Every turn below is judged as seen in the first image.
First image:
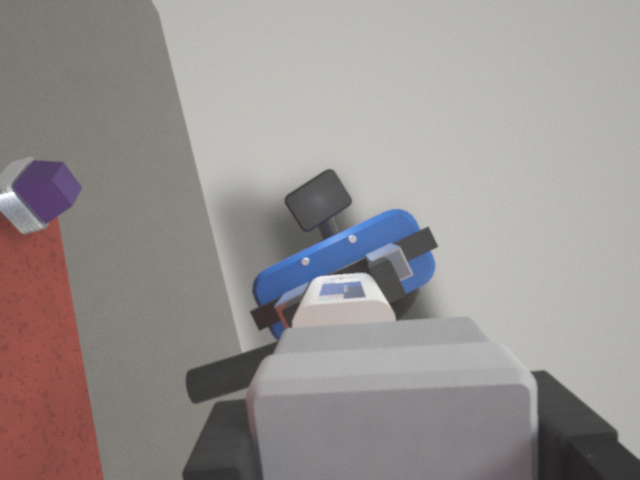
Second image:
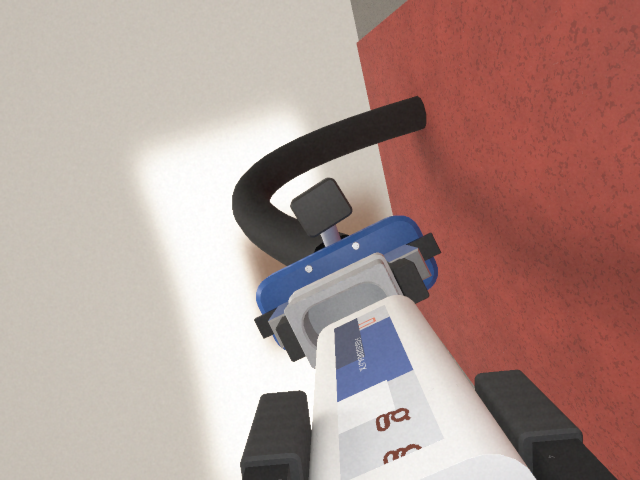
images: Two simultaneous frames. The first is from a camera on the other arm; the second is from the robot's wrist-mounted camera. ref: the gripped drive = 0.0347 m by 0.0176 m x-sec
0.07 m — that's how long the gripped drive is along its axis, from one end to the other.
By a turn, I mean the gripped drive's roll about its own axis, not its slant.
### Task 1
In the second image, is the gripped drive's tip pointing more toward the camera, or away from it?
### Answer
away
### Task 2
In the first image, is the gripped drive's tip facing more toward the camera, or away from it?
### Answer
toward
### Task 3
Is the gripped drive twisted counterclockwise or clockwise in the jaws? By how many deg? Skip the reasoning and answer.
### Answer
21° clockwise
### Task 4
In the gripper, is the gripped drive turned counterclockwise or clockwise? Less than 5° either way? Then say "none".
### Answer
clockwise
